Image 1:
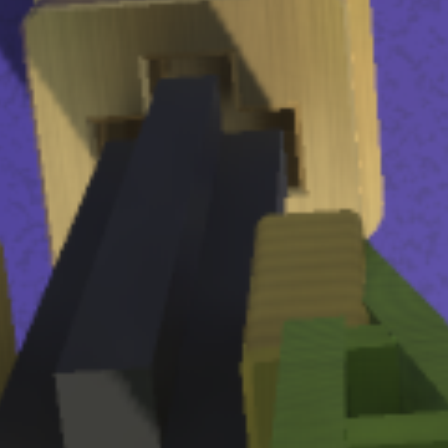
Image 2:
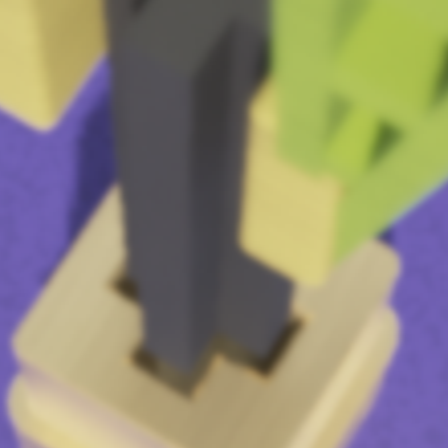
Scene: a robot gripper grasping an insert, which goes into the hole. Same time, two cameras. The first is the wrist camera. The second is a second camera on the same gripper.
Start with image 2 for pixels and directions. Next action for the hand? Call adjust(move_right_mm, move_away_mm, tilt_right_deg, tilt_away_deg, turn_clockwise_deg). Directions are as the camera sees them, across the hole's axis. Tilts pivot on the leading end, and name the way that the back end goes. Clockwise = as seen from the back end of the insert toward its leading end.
adjust(0.0, 0.1, 0, 0, 0)
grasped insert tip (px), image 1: (196, 163)
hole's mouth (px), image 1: (197, 157)
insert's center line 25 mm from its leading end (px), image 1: (174, 259)
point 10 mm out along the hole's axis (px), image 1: (189, 190)
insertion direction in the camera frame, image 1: [0.00, -0.34, 0.94]
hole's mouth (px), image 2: (207, 300)
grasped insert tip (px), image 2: (208, 295)
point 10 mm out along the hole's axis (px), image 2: (209, 264)
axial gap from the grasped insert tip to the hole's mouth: 1.7 mm
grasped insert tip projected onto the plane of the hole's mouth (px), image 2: (207, 301)
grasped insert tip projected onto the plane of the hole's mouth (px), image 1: (198, 157)
